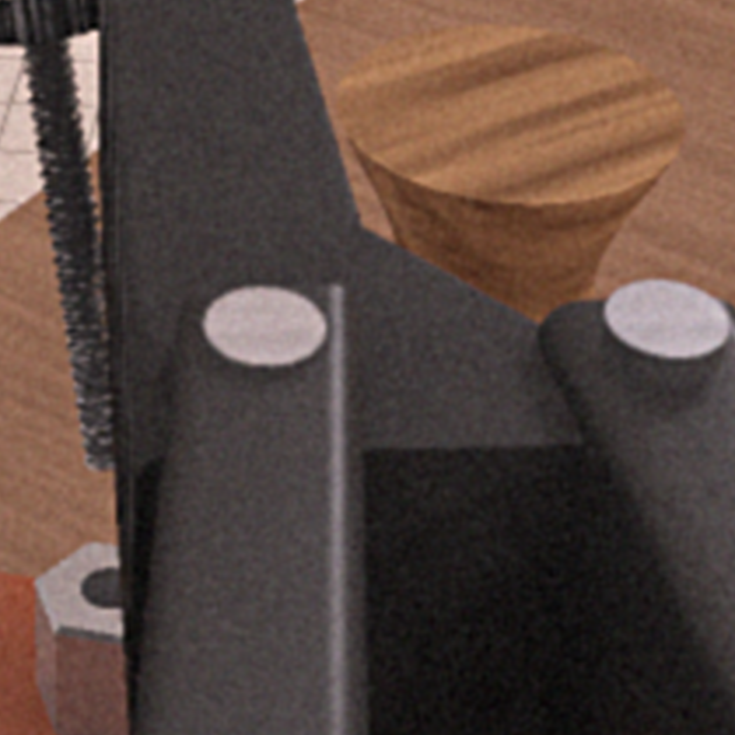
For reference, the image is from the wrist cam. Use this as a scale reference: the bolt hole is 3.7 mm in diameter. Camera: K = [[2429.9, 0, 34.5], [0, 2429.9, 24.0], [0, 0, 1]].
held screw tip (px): (110, 463)
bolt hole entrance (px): (110, 588)
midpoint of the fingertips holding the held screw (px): (40, 34)
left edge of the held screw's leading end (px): (84, 466)
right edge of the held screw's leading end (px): (136, 459)
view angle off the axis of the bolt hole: 47.6°
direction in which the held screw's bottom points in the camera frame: [0.15, 0.98, 0.16]
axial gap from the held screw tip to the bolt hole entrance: 12 mm
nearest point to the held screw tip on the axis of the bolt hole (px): (109, 427)
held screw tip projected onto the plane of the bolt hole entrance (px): (111, 625)
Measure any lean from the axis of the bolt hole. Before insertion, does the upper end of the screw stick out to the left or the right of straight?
left
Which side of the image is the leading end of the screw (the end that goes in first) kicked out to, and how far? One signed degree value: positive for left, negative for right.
-8.0°
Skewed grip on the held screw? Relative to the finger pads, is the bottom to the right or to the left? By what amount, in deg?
right, 7.5°
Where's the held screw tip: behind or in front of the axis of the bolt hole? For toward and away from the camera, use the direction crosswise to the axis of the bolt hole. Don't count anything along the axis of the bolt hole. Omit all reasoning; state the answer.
in front
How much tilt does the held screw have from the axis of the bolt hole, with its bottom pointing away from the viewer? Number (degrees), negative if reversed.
-19.9
